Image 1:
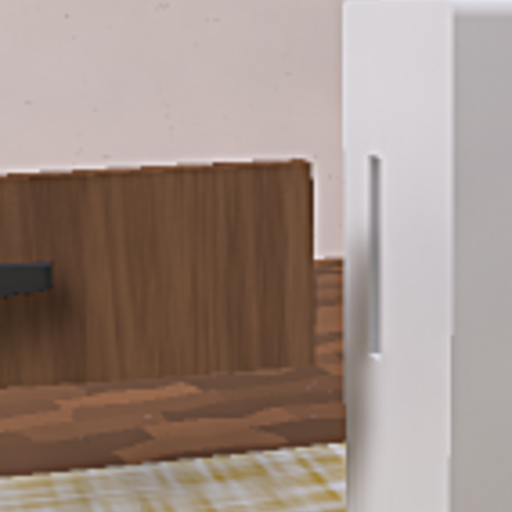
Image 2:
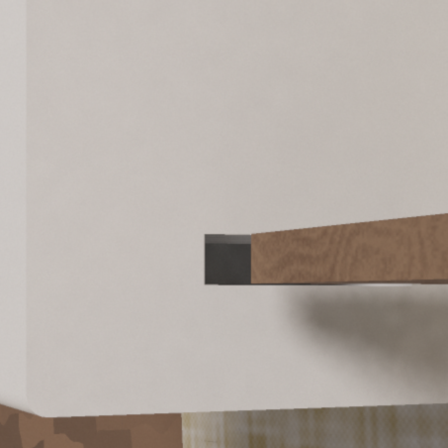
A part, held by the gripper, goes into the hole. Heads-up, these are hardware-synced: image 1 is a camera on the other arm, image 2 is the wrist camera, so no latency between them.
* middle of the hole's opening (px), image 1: [375, 259]
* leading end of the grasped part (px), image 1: [310, 262]
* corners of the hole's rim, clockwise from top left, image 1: [369, 154], [380, 158], [381, 364], [369, 353]
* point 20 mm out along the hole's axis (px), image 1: [266, 265]
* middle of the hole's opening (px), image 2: [311, 260]
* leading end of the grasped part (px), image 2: [361, 260]
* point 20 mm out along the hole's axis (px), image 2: [399, 255]
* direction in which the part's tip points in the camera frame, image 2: [-0.30, 0.00, 0.95]
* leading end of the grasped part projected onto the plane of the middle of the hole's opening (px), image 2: [311, 262]
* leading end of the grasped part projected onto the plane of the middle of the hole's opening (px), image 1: [374, 258]
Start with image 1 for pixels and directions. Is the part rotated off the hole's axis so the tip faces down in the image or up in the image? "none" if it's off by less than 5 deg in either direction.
none
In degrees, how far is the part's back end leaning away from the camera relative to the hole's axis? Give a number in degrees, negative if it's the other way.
0
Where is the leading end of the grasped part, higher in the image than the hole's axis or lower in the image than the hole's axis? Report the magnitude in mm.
0.0 mm
